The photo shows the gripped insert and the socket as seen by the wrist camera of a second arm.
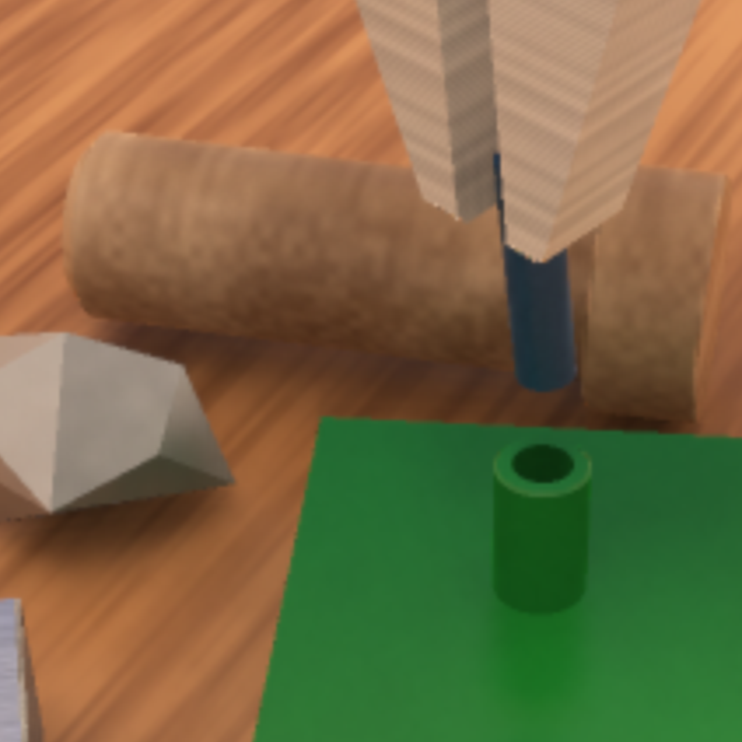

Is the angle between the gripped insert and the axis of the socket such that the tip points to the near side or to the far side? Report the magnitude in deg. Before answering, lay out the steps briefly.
If it were straight, the gripped insert would be seen about 55° from end-on
It's seen about 51° from end-on
Its tail end leans 55 - 51 = 4° to the near side, so its tip points to the far side
Final answer: Far side, 4°
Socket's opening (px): (542, 463)
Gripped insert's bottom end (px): (545, 371)
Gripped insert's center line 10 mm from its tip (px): (538, 293)
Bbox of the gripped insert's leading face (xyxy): [515, 352, 576, 391]
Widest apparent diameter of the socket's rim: 62 px
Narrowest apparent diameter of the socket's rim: 38 px
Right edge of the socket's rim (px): (573, 464)
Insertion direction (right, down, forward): [-0.03, 0.75, 0.66]
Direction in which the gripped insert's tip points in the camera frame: [0.07, 0.71, 0.71]
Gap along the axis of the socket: 11.8 mm
